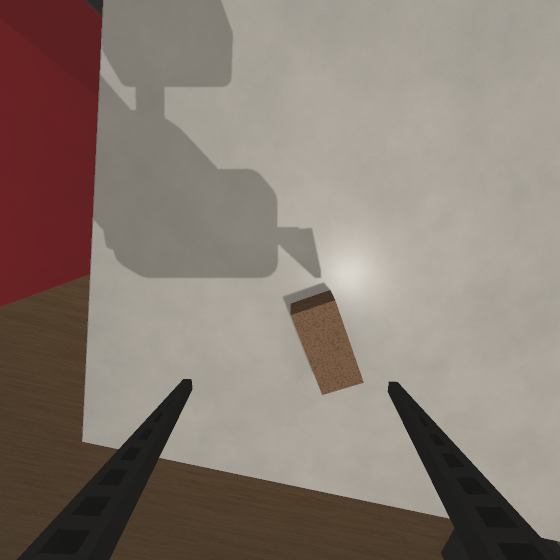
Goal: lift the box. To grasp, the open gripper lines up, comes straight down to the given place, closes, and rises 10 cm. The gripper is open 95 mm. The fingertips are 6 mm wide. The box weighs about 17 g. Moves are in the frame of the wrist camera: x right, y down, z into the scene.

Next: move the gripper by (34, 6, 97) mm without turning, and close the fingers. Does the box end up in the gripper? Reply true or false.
true
